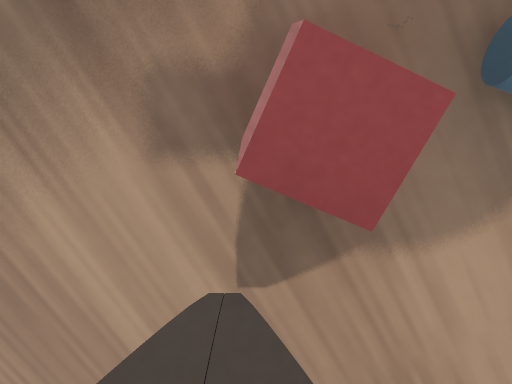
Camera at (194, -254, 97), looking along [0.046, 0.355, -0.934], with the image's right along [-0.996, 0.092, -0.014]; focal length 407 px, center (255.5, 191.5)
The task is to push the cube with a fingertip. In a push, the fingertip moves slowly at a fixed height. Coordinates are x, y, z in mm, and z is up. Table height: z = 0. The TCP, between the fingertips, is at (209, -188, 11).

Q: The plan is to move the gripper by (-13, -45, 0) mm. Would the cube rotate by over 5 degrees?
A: Yes.

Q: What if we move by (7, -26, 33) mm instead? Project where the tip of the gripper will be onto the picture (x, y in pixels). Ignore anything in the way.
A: (145, 317)
